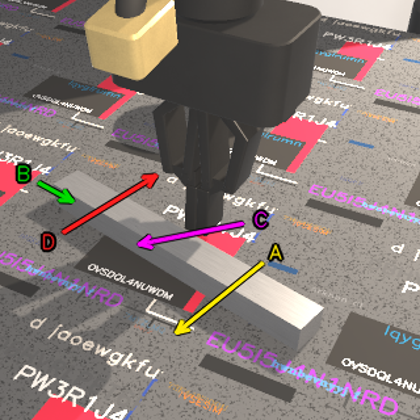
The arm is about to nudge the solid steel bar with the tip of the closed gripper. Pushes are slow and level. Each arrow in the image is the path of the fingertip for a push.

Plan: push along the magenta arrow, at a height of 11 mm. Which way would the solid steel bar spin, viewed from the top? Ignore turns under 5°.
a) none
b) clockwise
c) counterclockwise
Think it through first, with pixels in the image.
The push goes from (242, 223) to (140, 244).
In the image, it goes mostly left.
The center of mass is at (174, 250).
The push's line passes above the center of mass.
Pushing left, above the center of mass, turns it counterclockwise.
Answer: c
